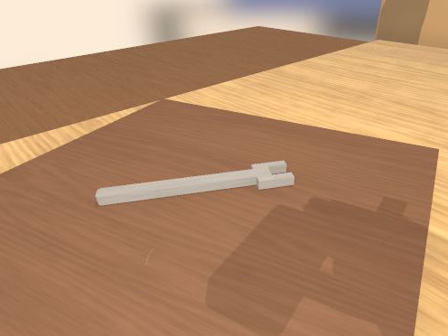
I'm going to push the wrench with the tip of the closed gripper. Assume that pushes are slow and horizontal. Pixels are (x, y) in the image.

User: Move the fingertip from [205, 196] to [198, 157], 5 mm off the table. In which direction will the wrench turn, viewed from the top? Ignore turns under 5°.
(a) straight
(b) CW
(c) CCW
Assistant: b
